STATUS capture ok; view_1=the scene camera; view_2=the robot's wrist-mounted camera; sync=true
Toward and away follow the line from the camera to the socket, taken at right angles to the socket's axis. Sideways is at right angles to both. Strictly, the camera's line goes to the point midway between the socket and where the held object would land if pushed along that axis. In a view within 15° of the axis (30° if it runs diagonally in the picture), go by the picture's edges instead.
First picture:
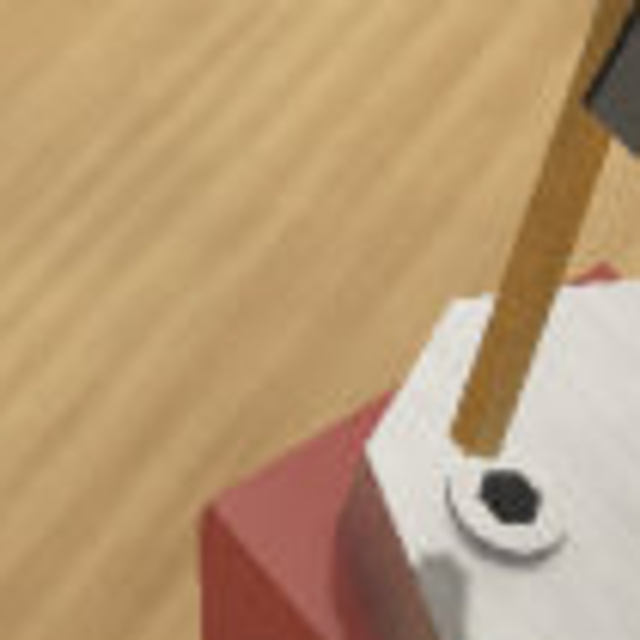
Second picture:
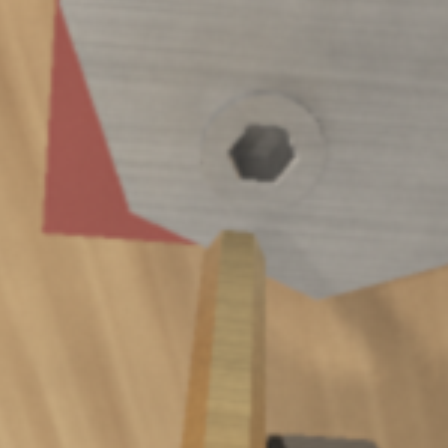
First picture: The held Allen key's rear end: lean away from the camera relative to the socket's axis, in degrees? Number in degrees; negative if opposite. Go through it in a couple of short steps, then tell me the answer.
If it were straight, the held Allen key would be seen about 42° from end-on
It's seen about 49° from end-on
Its rear end leans 49 - 42 = 7° away from the camera, so its tip points towards the camera
Answer: 7

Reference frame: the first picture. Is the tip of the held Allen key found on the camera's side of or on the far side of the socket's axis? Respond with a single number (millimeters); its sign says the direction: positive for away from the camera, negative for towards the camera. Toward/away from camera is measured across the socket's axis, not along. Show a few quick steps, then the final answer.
The first picture: tip at [474, 440], socket at [510, 495]
The second picture: tip at [234, 255], socket at [262, 155]
Let g be the gap along the axis, d the offset away from the first picture's camera, and s the offset to the right in the first picture
s ≈ -7.1 mm
In the first picture it looks 4.0 mm out along the axis: 0.66 g + 0.75 d + 0.01 s = 4.0
In the second picture it looks 11.9 mm out along the axis: 0.39 g - 0.91 d - 0.11 s = 11.9
Solving: g = 13.5 mm, d = -6.4 mm
Answer: -6.4

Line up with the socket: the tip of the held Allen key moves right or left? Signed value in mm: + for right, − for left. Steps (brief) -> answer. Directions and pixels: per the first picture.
Tip at [474, 440], socket at [510, 495]
Gap along the axis ≈ 13.4 mm
Pushed straight in, it lands at [447, 505]
Its miss has a component of 54.1 px left
Scale that way ≈ 7.59 px/mm
Offset = 54.1 / 7.59 = 7.1 mm
Answer: 7.1

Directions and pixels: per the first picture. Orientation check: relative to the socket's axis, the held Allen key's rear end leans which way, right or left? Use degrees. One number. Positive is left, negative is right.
3
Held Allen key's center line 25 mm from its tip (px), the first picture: [526, 295]
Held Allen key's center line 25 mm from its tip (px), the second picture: [230, 332]
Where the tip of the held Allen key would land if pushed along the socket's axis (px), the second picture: [228, 212]

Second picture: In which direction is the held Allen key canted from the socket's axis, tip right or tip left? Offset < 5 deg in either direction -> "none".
none

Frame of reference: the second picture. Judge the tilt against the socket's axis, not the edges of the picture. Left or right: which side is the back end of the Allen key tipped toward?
Left

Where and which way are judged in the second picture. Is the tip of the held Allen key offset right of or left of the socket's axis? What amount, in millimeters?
6.0 mm left
